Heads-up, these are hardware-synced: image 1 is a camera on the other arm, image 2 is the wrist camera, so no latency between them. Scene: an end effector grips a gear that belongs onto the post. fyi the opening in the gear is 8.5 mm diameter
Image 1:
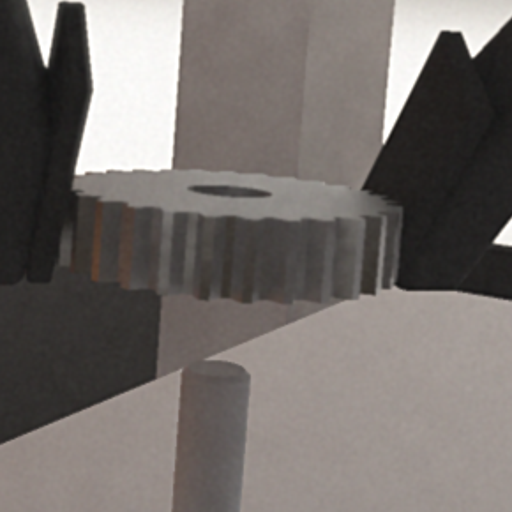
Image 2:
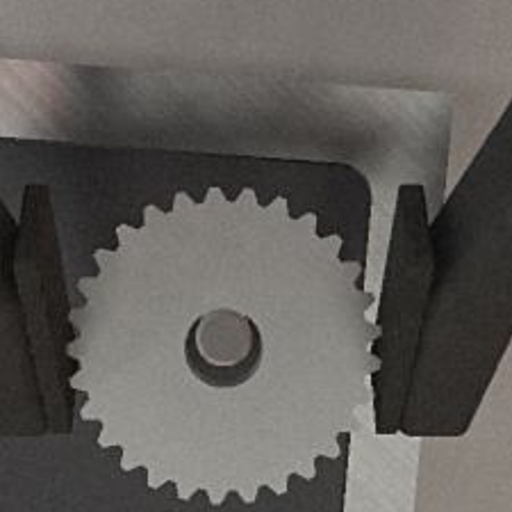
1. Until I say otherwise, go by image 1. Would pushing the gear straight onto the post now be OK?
Yes. It's lined up and straight, so push it straight on.
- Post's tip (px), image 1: (216, 368)
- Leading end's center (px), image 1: (224, 263)
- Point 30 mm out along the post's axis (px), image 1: (238, 67)
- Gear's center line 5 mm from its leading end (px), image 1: (228, 213)
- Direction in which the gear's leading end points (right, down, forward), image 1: [-0.07, 0.99, 0.09]
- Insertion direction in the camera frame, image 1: [-0.07, 0.99, 0.09]
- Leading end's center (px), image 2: (223, 344)
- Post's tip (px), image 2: (223, 338)
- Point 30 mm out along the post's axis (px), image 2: (223, 357)
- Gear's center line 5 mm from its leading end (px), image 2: (223, 347)
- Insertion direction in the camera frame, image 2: [0.00, -0.13, 0.99]
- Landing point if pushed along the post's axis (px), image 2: (223, 338)
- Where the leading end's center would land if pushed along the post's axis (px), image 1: (216, 368)
